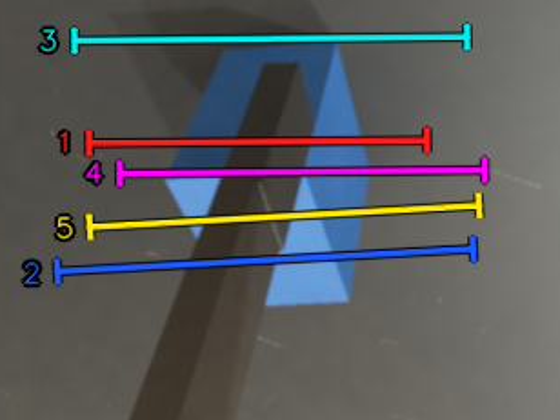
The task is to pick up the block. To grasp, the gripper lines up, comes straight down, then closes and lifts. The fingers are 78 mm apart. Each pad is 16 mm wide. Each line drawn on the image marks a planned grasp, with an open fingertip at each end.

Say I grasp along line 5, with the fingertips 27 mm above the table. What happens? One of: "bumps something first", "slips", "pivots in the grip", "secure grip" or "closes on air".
secure grip
